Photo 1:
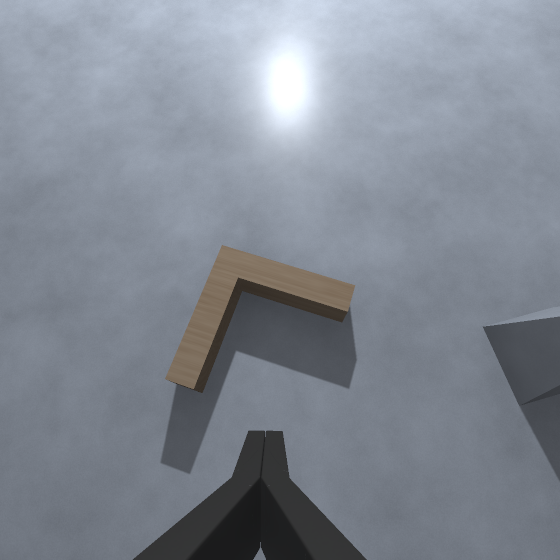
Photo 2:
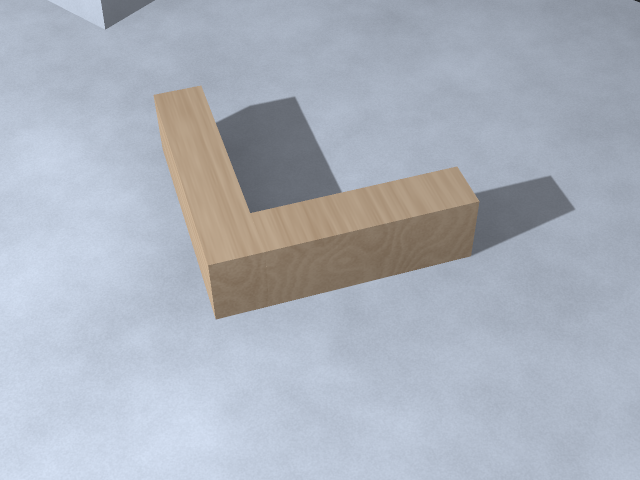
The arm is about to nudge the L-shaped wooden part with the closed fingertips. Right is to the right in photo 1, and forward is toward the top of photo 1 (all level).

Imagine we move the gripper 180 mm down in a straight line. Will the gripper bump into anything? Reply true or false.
true
